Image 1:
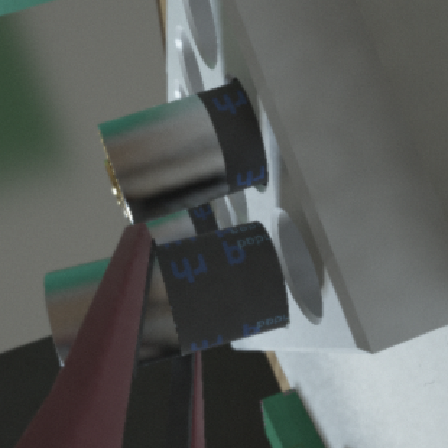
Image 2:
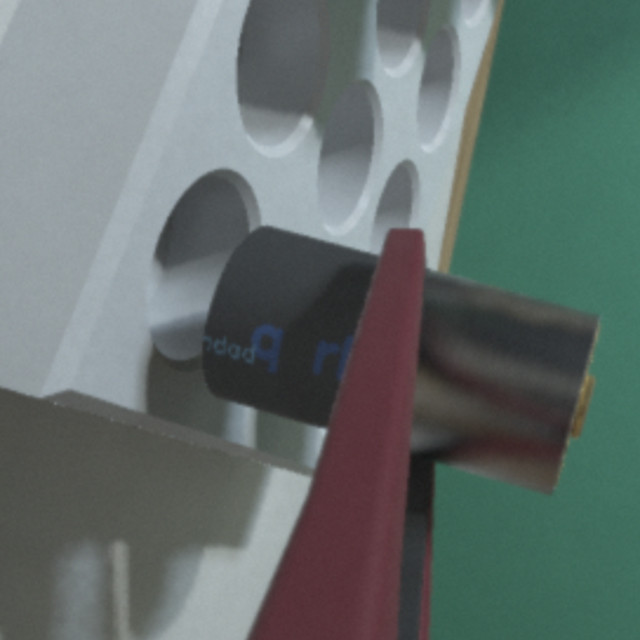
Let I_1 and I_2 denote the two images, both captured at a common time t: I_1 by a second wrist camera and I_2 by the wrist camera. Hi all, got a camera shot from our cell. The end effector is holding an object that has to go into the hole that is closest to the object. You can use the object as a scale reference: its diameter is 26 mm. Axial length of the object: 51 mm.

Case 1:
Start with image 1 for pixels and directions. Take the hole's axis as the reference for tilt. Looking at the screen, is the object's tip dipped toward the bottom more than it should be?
Yes
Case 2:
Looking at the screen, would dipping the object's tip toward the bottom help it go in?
No
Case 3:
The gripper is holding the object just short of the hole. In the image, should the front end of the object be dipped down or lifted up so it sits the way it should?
up
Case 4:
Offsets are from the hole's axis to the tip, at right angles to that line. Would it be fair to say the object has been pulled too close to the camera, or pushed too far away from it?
pulled
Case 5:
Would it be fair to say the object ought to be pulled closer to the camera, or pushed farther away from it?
pushed
